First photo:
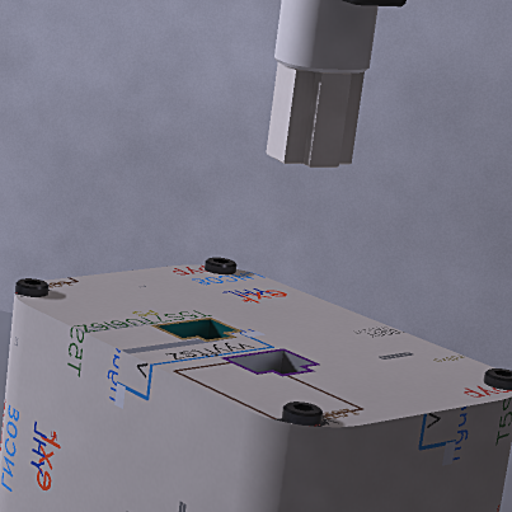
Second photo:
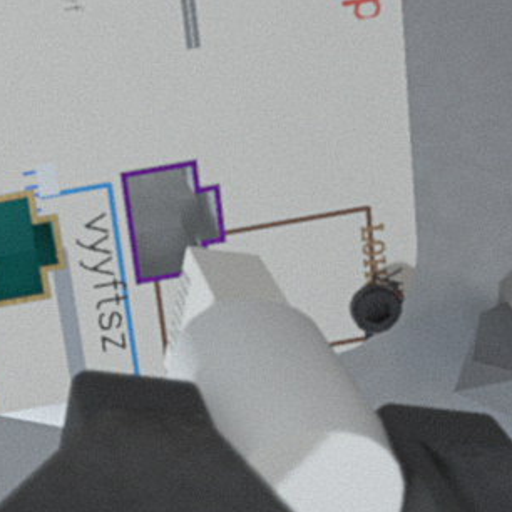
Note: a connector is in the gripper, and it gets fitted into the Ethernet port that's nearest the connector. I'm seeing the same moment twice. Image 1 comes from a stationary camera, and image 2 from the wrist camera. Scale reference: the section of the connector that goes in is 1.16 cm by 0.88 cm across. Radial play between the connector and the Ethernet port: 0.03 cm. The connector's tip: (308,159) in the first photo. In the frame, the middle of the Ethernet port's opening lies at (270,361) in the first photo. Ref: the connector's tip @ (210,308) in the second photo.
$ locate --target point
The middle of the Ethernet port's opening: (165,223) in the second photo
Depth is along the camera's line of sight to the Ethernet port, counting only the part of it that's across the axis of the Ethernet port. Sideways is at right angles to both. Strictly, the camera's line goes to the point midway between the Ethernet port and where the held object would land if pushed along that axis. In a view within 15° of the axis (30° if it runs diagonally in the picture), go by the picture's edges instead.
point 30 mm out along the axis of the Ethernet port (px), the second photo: (215,324)
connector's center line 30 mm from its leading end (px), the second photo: (286,462)
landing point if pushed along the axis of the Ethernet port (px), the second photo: (155,199)
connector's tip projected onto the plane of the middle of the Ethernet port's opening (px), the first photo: (281,357)
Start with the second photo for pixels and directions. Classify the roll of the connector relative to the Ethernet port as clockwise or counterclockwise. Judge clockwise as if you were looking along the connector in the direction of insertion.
clockwise
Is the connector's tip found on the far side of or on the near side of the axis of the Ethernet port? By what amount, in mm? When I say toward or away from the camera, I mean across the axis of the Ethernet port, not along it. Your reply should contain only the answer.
near side, 3.1 mm
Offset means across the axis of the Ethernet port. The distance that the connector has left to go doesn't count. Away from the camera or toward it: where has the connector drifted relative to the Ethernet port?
Toward it
